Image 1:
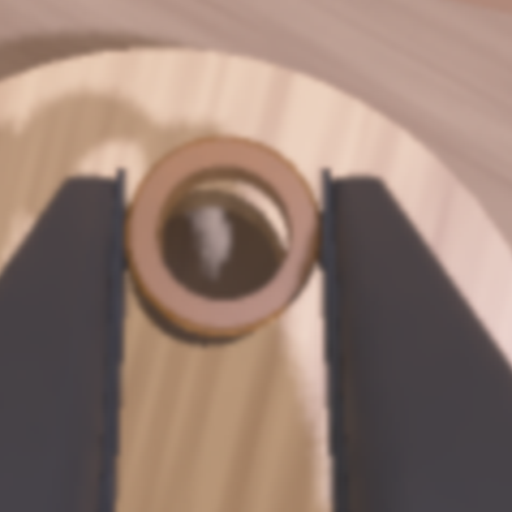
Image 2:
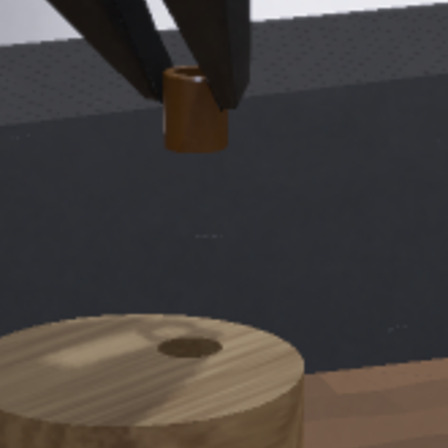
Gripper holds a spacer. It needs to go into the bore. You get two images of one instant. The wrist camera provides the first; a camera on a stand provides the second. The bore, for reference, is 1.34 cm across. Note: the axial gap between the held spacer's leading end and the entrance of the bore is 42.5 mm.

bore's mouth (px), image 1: [207, 268]
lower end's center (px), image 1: [223, 244]
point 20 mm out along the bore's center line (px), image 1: [206, 258]
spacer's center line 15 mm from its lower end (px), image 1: [223, 233]
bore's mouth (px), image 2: [189, 347]
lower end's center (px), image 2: [195, 145]
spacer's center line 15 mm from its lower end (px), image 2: [195, 72]
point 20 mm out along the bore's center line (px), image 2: [189, 253]
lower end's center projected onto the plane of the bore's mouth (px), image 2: [195, 348]
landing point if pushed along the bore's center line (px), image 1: [223, 267]

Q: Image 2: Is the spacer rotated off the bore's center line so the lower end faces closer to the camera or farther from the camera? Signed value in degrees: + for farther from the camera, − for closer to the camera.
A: 0

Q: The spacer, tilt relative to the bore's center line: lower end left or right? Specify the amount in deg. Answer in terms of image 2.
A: 0°

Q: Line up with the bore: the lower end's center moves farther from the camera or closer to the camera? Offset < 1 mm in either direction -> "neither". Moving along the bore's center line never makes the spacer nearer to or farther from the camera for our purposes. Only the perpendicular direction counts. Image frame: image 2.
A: neither

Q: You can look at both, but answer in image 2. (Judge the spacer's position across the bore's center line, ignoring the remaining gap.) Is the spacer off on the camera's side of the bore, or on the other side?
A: the camera's side
